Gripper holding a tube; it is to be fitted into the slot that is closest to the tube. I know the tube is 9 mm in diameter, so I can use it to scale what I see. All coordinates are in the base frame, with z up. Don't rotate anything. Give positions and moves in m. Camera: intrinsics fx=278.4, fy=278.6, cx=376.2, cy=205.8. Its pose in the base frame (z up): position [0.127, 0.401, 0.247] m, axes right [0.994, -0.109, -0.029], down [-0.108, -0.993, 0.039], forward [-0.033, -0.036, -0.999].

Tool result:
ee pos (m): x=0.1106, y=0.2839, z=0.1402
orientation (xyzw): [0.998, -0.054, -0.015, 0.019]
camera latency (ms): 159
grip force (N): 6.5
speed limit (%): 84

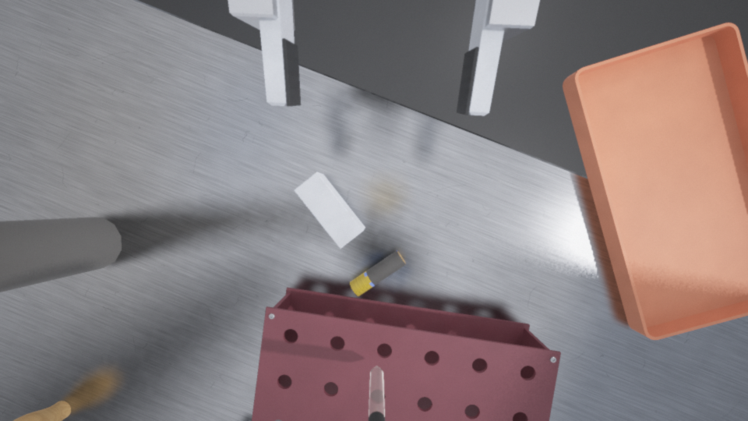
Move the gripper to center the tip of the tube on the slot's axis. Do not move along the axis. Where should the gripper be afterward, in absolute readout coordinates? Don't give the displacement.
x=0.1167, y=0.2900, z=0.1402

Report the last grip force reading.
6.5 N
